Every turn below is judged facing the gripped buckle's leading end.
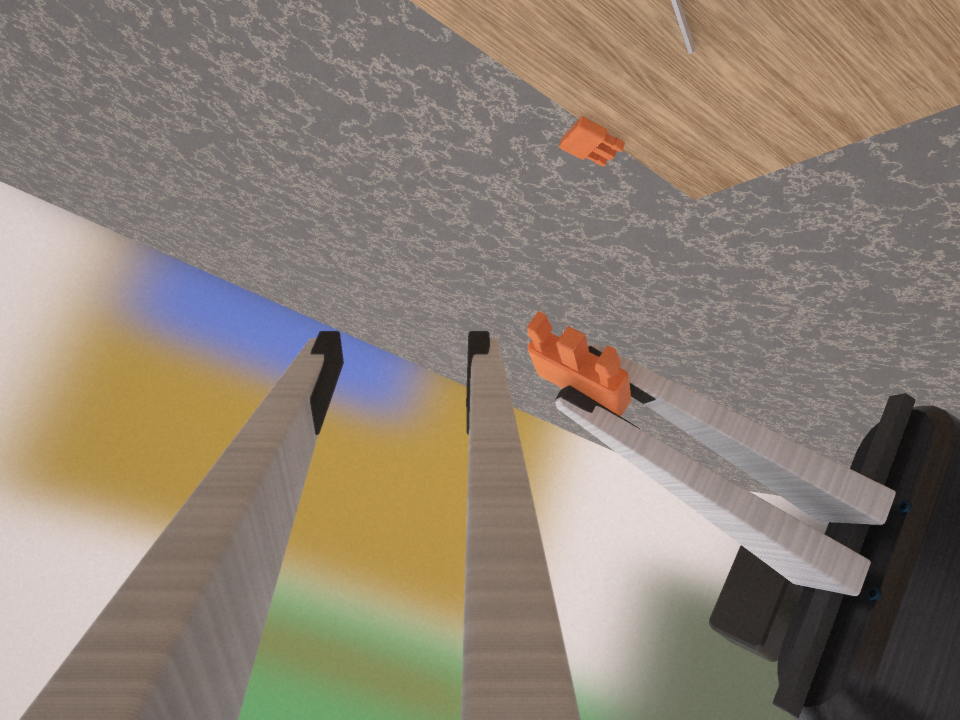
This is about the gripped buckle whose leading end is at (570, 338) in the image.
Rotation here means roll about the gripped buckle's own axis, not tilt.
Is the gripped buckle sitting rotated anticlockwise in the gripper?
no
